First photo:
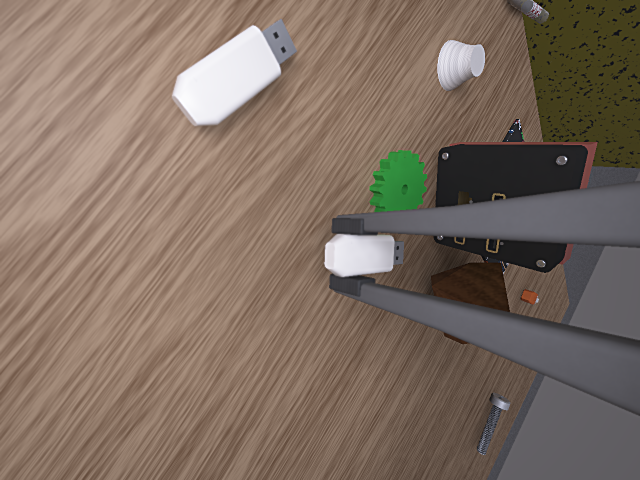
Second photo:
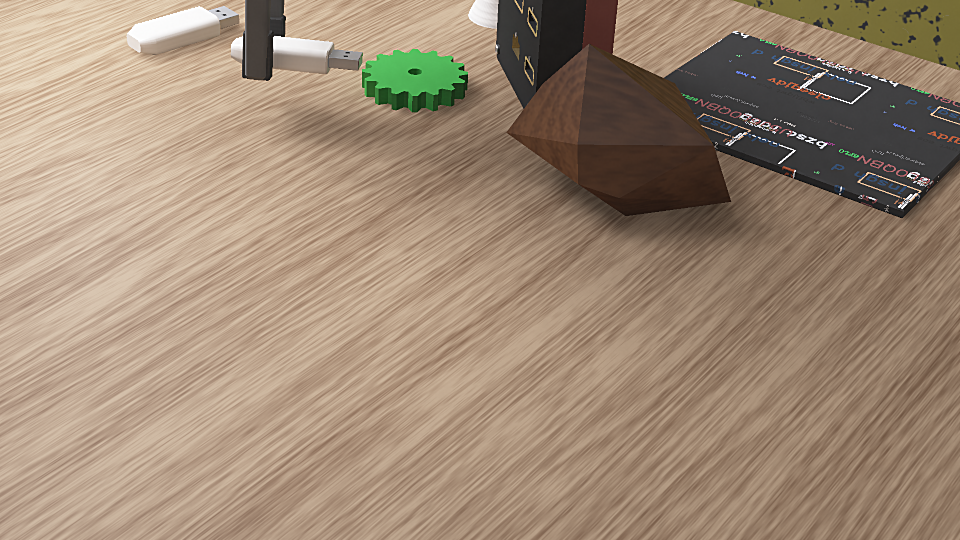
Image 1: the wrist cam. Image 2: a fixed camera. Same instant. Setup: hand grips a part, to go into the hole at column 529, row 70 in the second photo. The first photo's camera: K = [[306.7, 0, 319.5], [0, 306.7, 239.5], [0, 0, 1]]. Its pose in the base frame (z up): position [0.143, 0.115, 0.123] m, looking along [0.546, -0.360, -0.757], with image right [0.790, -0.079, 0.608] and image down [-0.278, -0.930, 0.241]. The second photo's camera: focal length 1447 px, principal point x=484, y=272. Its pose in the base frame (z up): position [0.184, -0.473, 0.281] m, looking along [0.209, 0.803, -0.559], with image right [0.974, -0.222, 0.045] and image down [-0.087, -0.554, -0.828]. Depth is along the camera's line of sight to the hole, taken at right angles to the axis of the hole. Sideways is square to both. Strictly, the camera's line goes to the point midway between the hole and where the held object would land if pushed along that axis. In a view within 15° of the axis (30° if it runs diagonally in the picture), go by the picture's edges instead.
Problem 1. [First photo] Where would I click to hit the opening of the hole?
x=460, y=233
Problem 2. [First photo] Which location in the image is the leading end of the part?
x=400, y=252
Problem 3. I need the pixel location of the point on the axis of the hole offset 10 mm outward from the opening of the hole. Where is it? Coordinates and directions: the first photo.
x=451, y=237
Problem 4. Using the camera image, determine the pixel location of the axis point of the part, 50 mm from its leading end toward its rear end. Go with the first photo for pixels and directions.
x=331, y=255
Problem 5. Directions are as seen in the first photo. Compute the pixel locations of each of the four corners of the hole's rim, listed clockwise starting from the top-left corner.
x=457, y=223, x=464, y=225, x=462, y=243, x=455, y=241
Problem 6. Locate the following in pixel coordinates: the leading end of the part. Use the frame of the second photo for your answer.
x=360, y=61
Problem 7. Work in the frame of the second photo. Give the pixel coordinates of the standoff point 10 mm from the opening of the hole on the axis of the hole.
x=505, y=72
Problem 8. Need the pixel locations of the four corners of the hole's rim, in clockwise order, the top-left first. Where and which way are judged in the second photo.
x=525, y=58, x=533, y=72, x=532, y=83, x=525, y=69
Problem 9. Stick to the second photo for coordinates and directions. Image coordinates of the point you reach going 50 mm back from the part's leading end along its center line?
x=236, y=48
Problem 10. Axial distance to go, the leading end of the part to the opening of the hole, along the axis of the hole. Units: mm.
67.2 mm
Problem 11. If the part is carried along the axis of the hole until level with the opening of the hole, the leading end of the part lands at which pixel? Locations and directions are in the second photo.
x=524, y=52
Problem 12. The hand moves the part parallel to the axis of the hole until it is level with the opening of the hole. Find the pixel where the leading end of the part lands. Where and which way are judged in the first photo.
x=467, y=221
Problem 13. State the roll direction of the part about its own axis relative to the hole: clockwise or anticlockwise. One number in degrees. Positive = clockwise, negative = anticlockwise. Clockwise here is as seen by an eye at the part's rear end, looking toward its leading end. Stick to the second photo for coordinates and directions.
-10
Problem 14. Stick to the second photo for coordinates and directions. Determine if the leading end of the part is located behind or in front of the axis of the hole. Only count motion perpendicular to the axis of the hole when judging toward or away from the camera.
Behind
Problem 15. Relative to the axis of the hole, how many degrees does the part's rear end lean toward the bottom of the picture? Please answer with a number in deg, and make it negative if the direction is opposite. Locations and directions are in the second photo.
-9
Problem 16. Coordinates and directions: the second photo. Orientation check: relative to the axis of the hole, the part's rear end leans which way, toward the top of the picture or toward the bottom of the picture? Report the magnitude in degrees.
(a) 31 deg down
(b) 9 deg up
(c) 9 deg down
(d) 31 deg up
b
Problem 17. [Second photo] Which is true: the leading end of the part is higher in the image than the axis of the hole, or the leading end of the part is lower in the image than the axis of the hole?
Higher
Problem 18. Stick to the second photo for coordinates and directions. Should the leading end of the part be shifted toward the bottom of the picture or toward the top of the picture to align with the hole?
Down
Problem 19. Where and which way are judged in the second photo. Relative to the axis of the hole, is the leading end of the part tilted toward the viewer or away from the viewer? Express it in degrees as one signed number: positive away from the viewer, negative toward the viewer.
-14
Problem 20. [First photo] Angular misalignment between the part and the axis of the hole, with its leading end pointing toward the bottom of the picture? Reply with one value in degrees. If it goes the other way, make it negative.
12
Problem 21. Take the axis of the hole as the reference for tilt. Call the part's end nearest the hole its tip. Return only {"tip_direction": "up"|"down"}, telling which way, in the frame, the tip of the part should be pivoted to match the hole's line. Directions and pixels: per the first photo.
{"tip_direction": "up"}
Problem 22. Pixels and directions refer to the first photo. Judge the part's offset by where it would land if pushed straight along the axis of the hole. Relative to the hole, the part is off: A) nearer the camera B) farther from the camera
A
